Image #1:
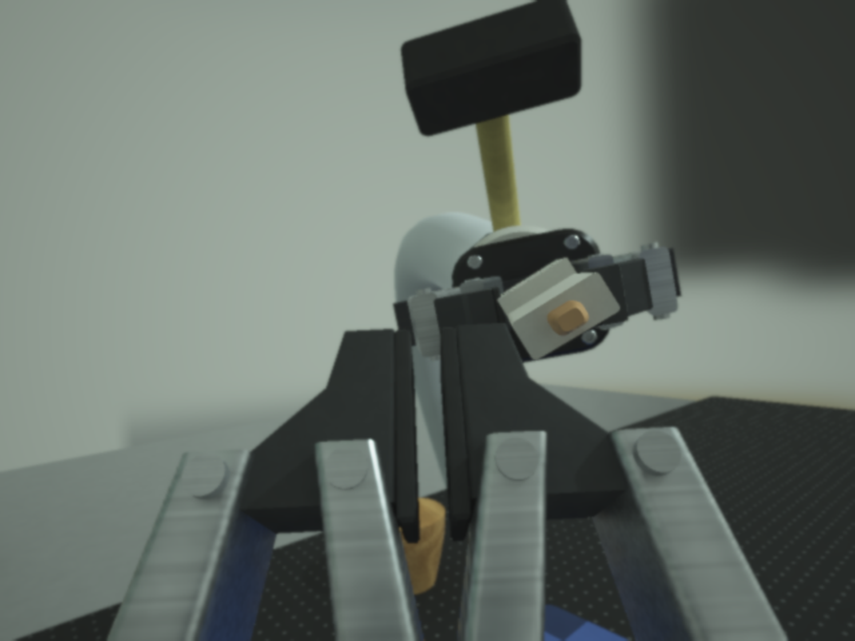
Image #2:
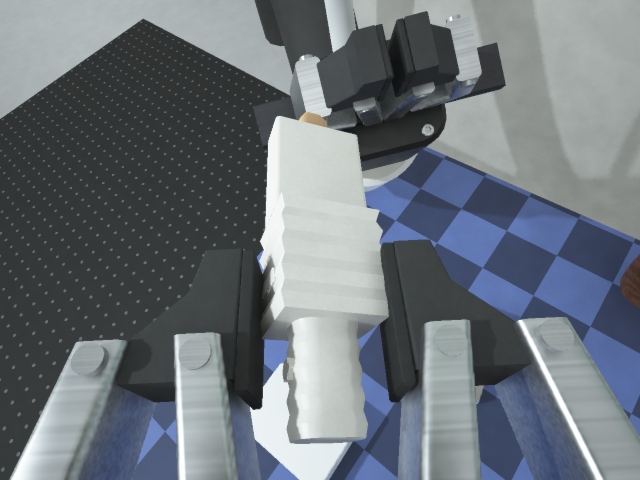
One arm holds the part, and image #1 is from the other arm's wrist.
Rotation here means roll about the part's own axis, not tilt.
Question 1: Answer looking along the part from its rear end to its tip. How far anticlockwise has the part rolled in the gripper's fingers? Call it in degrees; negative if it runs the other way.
-21
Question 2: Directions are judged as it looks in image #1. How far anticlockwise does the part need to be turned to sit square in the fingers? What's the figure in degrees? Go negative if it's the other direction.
-21
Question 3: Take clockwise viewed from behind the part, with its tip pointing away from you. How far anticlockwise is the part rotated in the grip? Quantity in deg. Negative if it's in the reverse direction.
-21
